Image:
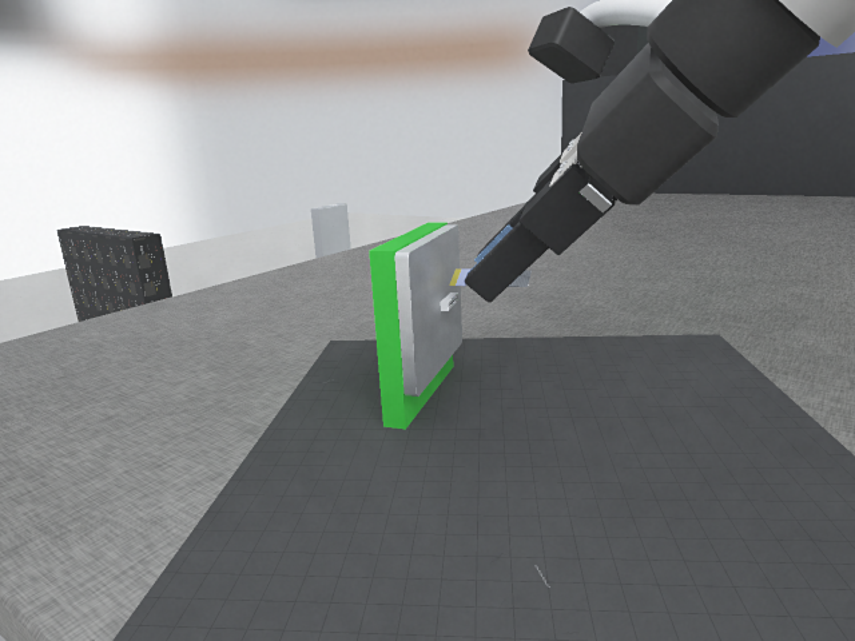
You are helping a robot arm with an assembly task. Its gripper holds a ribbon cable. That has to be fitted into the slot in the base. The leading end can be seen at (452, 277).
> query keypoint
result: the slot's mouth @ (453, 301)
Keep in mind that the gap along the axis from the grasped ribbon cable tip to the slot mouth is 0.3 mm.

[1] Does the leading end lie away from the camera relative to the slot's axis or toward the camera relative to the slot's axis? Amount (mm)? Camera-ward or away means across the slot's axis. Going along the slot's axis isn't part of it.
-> Unclear from this view: somewhere between 8.0 mm toward and 4.0 mm away. I'd look again from closer, or from another side.
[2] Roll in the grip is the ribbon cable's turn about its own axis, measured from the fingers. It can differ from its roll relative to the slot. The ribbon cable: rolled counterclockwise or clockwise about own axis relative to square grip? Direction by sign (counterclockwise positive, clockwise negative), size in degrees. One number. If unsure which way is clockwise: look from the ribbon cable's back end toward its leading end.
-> 6
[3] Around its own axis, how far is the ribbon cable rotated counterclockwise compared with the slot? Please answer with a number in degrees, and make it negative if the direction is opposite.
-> 22
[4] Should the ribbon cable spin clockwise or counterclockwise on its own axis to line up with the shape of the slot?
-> Clockwise
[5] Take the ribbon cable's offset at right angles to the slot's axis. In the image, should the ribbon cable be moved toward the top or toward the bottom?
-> Bottom
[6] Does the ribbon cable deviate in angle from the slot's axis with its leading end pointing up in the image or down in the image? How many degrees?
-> Down, 1°
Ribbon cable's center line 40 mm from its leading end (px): (516, 278)
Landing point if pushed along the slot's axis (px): (452, 277)
